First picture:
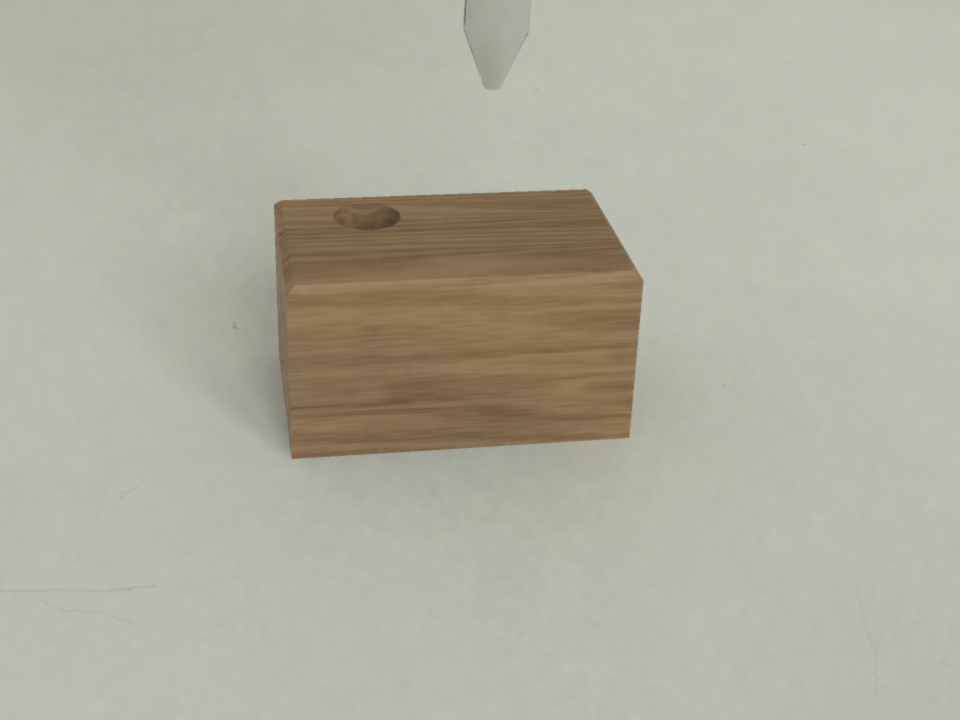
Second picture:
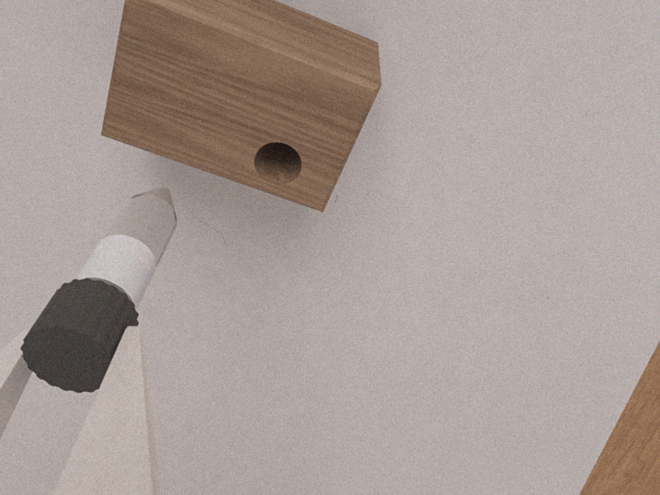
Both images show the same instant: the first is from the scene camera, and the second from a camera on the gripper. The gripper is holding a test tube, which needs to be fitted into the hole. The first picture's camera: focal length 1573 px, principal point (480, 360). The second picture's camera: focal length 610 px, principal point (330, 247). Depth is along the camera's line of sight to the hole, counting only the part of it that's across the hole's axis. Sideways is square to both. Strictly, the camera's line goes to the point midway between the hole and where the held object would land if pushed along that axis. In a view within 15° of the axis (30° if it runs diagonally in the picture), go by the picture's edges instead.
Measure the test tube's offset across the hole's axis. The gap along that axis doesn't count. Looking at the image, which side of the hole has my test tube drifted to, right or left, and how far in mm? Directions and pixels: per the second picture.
Left, 30 mm
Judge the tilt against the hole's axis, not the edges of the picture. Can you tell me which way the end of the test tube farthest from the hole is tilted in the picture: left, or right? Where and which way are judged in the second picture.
Left
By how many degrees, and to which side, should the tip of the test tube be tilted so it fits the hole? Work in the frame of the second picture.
2° to the left
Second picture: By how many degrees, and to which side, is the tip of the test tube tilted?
2° to the right
